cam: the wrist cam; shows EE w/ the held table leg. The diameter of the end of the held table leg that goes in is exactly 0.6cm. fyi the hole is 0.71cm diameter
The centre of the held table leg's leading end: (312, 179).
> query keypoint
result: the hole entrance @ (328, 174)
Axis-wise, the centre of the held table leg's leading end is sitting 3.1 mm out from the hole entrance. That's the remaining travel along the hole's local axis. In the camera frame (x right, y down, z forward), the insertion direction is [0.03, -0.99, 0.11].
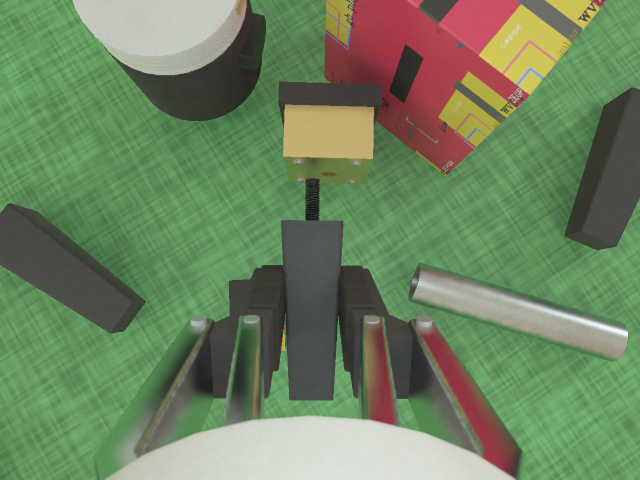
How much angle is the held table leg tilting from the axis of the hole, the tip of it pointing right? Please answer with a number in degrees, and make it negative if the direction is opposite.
-1
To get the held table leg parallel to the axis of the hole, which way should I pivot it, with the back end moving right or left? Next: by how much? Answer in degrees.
Left, 1°
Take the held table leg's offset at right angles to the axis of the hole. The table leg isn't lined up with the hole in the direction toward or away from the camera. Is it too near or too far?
Too near
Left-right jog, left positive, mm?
-6.4 mm
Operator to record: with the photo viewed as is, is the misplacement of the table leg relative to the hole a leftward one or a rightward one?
Leftward
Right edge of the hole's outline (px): (337, 174)
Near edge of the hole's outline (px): (329, 172)
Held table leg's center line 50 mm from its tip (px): (311, 306)
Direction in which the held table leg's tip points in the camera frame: [0.00, -0.99, 0.11]
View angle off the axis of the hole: 76°
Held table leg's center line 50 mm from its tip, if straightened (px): (308, 306)
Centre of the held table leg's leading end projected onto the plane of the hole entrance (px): (312, 171)
